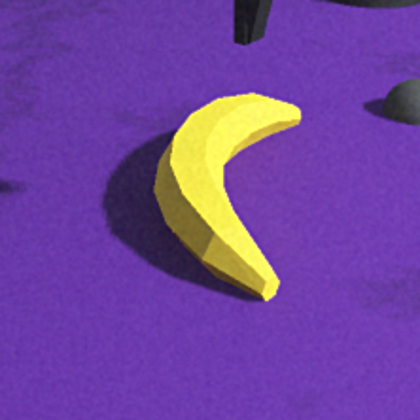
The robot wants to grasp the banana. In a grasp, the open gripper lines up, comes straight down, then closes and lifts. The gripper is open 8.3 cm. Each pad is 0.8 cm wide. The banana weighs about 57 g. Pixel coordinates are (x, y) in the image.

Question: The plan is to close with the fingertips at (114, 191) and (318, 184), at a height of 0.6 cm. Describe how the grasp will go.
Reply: It's held firmly, and lifts cleanly.
